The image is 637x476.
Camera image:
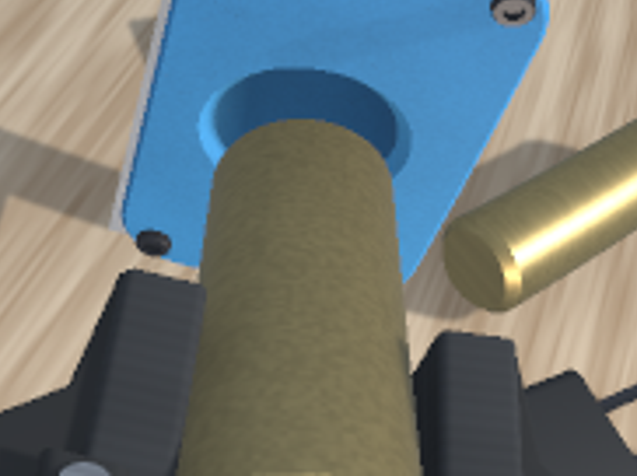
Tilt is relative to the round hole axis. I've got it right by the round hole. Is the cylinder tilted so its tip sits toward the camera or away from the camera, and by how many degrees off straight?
Tip away from the camera, 19°

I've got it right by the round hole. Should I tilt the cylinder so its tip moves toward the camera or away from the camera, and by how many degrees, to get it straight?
Tip toward the camera, 19°

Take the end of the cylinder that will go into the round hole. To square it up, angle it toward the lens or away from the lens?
Toward the lens

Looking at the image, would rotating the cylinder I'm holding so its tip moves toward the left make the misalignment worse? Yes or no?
Yes

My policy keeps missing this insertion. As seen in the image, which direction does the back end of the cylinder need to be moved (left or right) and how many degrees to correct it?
Left, 3 degrees

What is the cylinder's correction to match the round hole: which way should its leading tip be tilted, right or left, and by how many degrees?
Right, 3 degrees

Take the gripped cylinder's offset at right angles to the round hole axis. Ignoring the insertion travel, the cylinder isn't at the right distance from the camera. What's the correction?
Move it farther from the camera.

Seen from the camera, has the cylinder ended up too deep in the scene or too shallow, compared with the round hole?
Too shallow

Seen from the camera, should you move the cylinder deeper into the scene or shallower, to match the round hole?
Deeper
